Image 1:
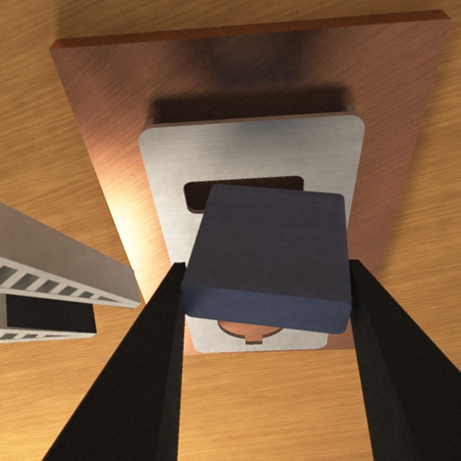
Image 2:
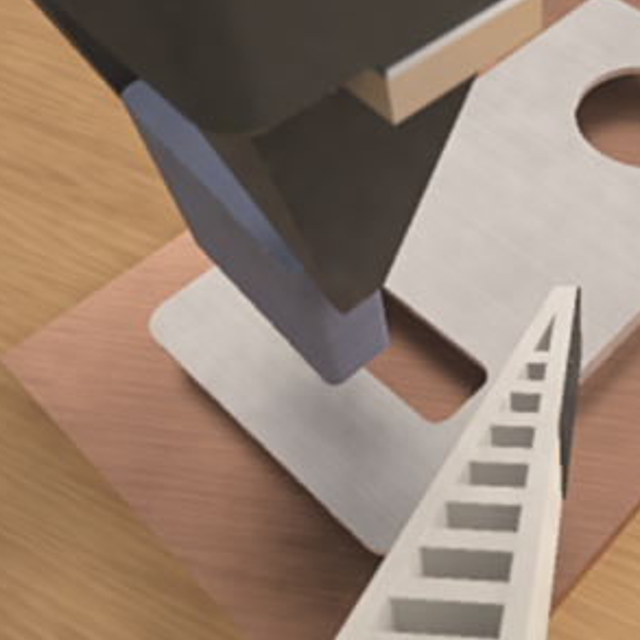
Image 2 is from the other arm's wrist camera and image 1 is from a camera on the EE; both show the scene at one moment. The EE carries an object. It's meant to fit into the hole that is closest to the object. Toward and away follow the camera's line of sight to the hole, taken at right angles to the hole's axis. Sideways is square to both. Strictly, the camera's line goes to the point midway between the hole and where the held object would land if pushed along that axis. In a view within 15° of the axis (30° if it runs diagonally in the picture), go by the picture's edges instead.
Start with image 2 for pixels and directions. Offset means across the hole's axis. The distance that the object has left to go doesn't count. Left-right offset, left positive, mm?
17.6 mm
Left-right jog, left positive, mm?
-17.6 mm
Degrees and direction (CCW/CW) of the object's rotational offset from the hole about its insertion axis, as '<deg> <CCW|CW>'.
3 CW
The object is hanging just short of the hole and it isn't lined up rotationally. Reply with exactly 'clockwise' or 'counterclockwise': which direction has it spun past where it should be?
clockwise
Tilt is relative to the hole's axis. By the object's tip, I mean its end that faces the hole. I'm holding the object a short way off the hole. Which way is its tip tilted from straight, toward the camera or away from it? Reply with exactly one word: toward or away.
away
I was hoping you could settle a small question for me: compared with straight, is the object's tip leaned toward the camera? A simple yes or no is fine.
No
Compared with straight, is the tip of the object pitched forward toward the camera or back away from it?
The tip is pitched back away from the camera.
